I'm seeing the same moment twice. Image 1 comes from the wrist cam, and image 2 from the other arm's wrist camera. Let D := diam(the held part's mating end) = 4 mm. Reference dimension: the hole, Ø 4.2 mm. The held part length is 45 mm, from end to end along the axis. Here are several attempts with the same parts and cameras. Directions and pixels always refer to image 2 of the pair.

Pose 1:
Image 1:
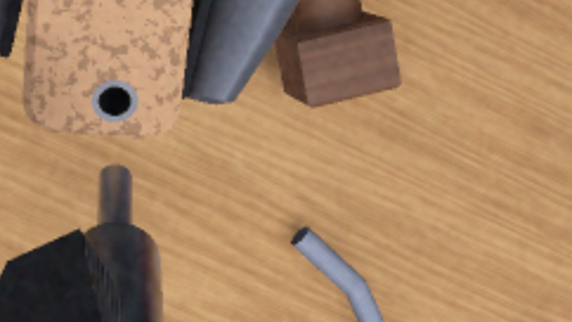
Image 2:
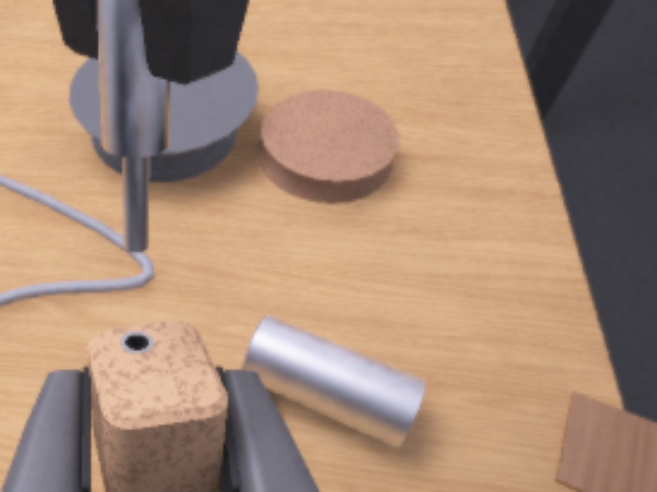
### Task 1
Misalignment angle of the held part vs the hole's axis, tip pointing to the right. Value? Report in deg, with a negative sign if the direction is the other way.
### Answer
0
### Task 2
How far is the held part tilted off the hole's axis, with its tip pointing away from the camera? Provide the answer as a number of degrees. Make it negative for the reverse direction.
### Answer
0
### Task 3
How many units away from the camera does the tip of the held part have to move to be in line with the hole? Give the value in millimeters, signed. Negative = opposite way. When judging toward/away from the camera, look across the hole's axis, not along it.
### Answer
0.0
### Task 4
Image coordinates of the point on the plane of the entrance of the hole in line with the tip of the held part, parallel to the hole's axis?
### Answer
(137, 342)
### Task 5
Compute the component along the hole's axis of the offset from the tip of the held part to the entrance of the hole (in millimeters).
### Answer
19.6

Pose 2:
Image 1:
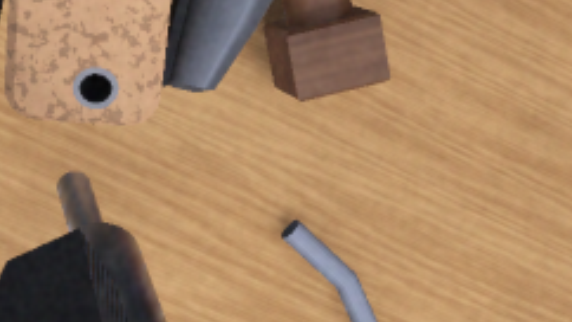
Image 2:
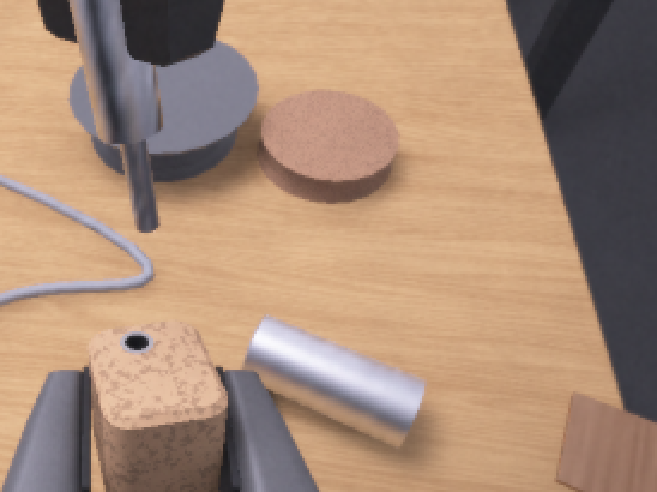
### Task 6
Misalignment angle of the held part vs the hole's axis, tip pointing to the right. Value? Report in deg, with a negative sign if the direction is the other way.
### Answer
8
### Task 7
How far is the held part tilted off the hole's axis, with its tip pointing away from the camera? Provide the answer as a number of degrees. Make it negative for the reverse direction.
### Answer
5
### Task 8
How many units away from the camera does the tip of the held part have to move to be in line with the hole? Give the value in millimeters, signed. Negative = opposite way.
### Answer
-2.2
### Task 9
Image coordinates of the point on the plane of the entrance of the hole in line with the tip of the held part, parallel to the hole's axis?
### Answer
(147, 334)
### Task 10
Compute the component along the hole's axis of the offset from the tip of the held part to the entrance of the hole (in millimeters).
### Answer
22.0

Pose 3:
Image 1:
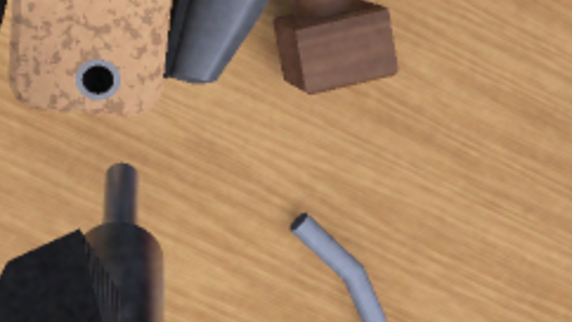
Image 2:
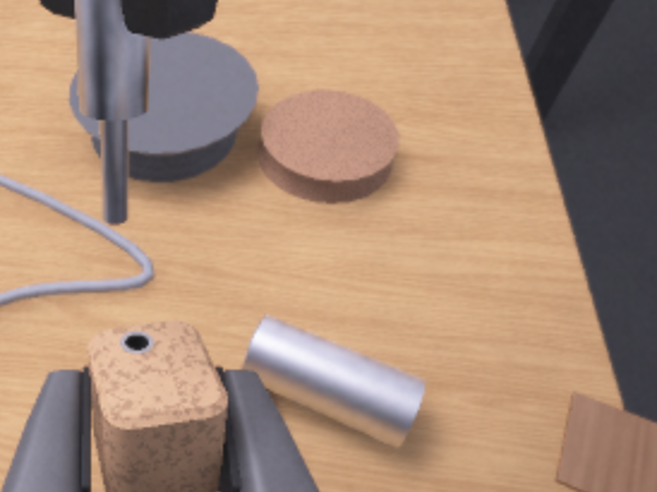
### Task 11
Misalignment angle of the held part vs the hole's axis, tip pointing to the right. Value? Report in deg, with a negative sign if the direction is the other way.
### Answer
-1
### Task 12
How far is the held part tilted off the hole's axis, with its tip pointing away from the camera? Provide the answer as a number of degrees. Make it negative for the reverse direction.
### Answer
0
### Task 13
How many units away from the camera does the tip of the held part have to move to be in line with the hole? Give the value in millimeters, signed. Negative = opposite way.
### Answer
1.0
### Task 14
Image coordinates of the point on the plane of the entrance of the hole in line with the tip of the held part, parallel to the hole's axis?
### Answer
(118, 346)
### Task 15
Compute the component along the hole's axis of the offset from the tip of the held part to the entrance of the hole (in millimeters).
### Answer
25.4
